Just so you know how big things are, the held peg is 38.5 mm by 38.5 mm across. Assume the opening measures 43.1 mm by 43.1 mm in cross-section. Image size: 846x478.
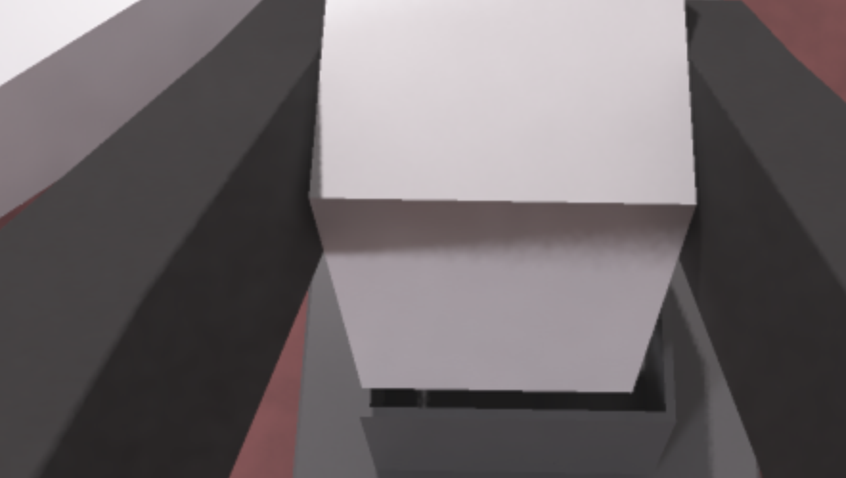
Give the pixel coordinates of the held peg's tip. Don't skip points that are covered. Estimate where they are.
(498, 262)

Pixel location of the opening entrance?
(518, 268)

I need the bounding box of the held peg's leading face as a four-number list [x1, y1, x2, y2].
[362, 142, 631, 392]

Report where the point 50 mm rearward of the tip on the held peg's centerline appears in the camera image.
(502, 113)

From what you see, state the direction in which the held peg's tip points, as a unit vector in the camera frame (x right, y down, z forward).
[0.00, 0.49, 0.87]

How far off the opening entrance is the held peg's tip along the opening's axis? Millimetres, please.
5 mm

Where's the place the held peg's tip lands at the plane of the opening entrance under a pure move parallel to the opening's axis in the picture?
(498, 274)

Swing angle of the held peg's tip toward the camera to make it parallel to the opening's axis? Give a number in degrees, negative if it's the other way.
0

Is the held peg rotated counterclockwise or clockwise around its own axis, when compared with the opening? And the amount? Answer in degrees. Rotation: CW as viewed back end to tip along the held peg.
0°

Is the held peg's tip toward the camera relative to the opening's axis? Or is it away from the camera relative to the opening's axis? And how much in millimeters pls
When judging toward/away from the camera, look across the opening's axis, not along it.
toward, 1 mm

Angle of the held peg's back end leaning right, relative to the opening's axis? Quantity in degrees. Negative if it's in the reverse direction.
0

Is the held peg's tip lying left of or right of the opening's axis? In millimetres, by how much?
left, 3 mm
